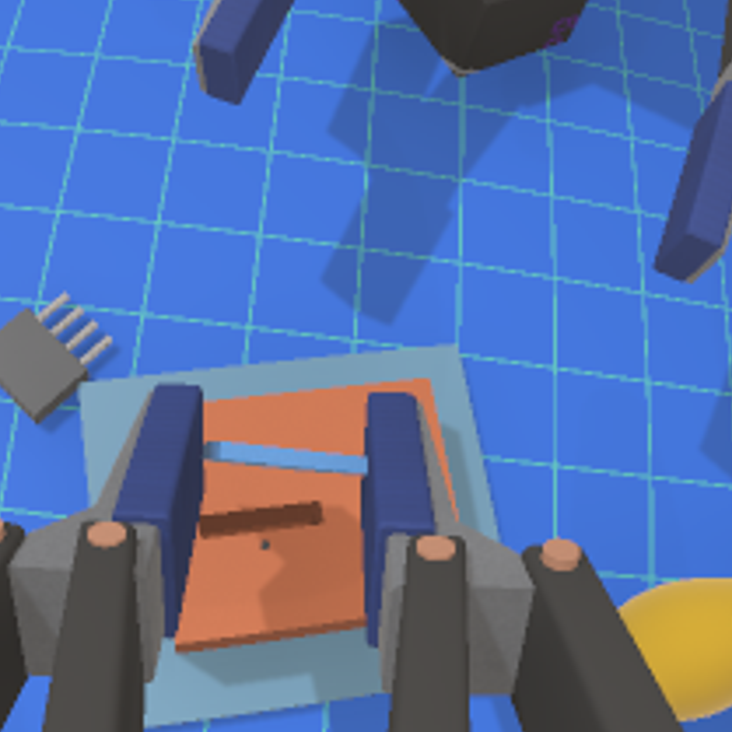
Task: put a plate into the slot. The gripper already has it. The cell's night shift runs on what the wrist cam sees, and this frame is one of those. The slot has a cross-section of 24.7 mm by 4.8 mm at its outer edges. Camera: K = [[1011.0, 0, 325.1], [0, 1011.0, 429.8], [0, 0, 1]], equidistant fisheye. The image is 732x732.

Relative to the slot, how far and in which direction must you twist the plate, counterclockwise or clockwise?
Twist it 12° counterclockwise.
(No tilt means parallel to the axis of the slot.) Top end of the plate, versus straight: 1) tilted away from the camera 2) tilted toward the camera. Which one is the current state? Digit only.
2
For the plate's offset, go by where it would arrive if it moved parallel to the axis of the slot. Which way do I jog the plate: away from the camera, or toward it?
toward
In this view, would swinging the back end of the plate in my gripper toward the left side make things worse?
No
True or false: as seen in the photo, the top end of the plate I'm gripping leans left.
False
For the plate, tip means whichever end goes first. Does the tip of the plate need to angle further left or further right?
Further right
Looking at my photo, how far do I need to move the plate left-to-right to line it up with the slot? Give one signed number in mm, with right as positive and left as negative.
+6.0 mm
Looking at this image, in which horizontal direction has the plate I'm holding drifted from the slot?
To the left.
